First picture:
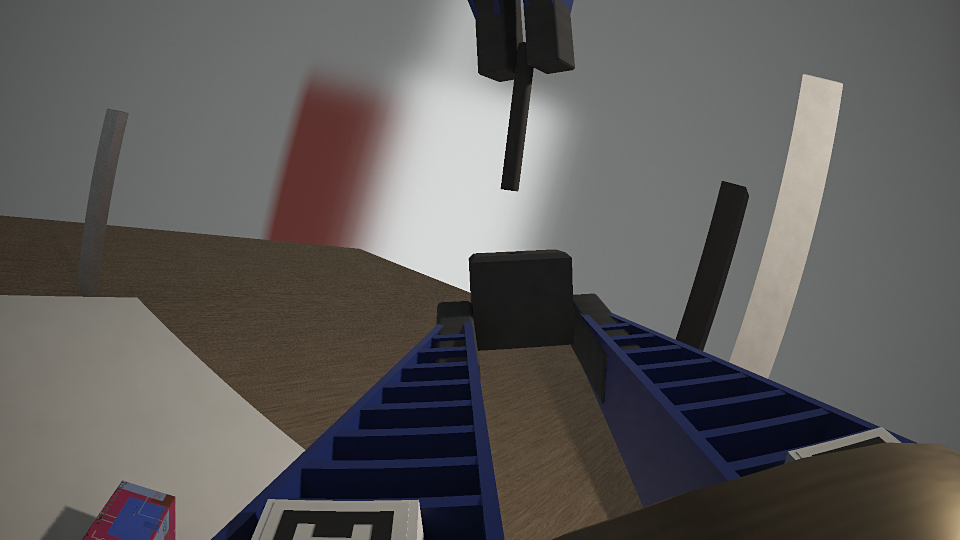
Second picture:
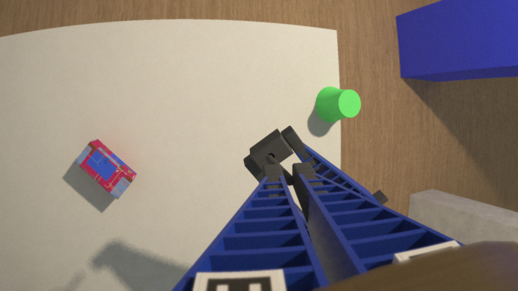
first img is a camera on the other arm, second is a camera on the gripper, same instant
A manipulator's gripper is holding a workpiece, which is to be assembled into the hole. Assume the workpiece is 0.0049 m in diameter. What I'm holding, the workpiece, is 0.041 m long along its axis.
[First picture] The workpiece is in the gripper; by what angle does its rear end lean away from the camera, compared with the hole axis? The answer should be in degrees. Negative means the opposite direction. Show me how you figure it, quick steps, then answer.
If it were straight, the workpiece would be seen about 93° from end-on
It's seen about 89° from end-on
Its rear end leans 93 - 89 = 4° towards the camera, so its leading end points away from the camera
So: -4

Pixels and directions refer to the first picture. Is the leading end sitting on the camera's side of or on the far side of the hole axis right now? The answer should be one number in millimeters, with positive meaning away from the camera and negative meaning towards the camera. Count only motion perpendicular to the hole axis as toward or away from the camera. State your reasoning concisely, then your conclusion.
The first picture: leading end at (509, 190), hole at (513, 253)
The second picture: leading end at (268, 158), hole at (270, 156)
Let g be the gap along the axis, d the offset away from the first picture's camera, and s the offset to the right in the first picture
s ≈ -0.3 mm
In the first picture it looks 17.0 mm out along the axis: 1.0 g + 0.07 d = 17.0
In the second picture it looks 0.8 mm out along the axis: 0.3 g - 0.92 d - 0.25 s = 0.8
Solving: g = 16.7 mm, d = 4.6 mm
So: 4.6

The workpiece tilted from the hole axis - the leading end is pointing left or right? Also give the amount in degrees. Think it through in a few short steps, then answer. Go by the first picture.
Leading end at (509, 190)
30 mm back along its center line: (522, 81)
If it were straight, that would be at (503, 82)
The difference has a component of 19.0 px right
At about 3.67 px/mm, that's 19.0 / 3.67 = 5.2 mm
Its rear end leans asin(5.2 / 30) = 10° that way, so its leading end points left
So: left, 10 degrees
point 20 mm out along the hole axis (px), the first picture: (510, 177)
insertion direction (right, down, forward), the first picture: [0.05, 0.99, 0.10]
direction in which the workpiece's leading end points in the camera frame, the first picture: [-0.12, 0.98, 0.18]
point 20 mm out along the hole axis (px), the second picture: (273, 166)
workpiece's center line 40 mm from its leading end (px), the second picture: (289, 180)
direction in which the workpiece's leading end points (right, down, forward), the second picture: [-0.22, -0.22, 0.95]
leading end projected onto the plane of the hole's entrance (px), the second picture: (267, 151)
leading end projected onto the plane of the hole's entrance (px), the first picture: (512, 251)
